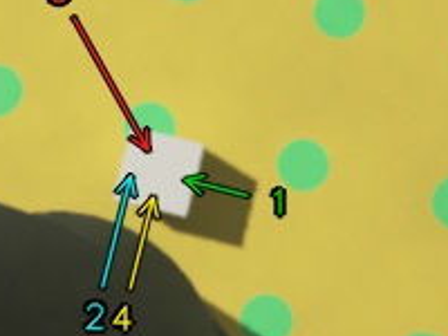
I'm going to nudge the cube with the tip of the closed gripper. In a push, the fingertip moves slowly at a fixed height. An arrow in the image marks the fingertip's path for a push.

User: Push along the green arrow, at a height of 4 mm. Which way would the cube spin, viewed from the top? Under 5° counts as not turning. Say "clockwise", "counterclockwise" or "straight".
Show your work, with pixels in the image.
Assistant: The push goes from [247, 195] to [185, 180].
In the image, it goes mostly left.
The center of mass is at [161, 172].
The push's line passes through the center of mass.
Pushing left, through the center of mass, slides it with almost no turn.
Answer: straight
